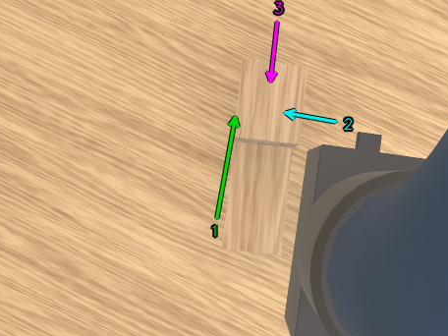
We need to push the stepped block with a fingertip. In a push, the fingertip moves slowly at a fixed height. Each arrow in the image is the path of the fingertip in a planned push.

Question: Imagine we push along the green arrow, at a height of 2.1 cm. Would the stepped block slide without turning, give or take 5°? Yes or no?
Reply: No
